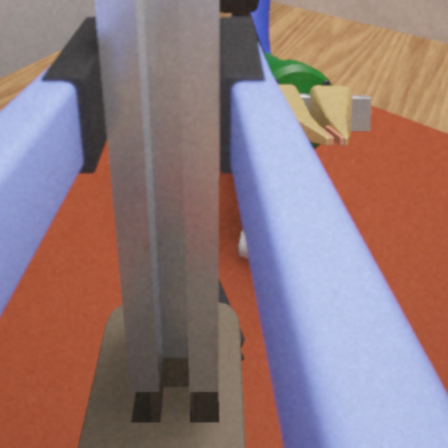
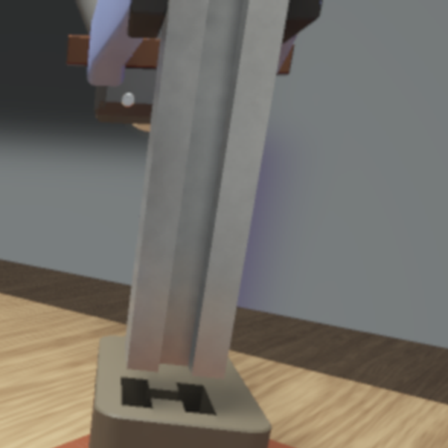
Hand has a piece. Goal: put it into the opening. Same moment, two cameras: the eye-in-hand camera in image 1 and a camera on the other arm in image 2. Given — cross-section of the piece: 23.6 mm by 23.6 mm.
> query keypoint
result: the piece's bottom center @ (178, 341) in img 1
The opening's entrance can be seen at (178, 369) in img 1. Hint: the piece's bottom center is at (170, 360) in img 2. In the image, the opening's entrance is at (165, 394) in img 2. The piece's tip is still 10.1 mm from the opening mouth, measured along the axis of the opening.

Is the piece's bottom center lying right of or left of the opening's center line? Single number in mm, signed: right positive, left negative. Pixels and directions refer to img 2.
0.2

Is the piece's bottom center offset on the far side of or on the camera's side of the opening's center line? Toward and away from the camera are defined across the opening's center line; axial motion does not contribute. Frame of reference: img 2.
camera's side

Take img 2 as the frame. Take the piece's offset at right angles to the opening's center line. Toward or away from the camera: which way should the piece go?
Away from the camera

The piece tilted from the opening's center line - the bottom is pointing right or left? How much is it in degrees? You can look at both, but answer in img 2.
0.0°

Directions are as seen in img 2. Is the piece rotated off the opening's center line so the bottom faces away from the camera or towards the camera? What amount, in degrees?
0.0°

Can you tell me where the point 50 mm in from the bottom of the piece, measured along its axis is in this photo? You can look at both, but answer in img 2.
(198, 160)

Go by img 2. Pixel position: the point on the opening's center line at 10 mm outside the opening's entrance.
(170, 359)

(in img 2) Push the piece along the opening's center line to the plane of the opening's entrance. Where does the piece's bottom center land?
(165, 396)

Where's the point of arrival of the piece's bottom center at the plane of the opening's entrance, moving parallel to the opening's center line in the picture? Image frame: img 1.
(179, 364)
